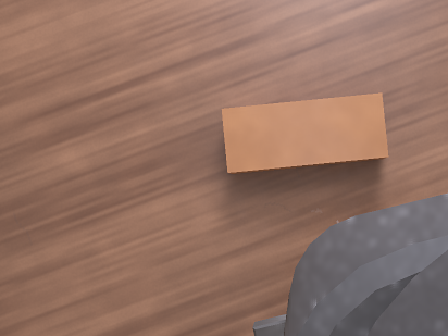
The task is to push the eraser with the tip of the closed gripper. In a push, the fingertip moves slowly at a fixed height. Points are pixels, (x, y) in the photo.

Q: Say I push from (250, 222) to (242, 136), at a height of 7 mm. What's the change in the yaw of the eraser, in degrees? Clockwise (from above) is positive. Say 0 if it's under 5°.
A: 24
